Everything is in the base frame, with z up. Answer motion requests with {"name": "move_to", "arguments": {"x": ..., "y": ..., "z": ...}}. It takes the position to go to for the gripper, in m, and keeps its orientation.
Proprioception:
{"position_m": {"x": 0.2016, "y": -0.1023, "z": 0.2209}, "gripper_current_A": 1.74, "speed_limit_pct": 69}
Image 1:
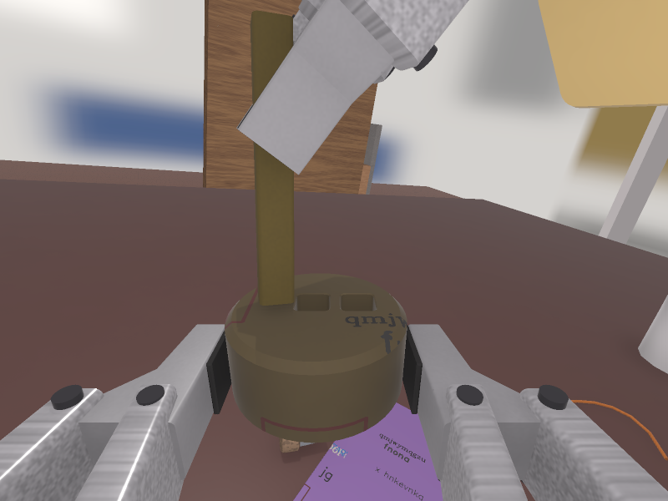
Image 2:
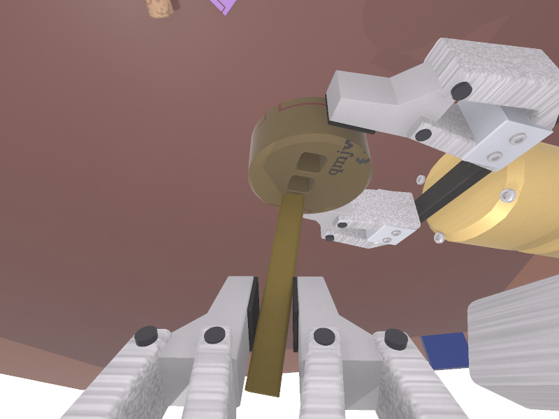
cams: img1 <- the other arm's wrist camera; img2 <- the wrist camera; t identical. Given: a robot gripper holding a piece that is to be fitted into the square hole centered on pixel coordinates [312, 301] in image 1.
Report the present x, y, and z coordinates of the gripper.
{"x": 0.2016, "y": -0.1023, "z": 0.2209}
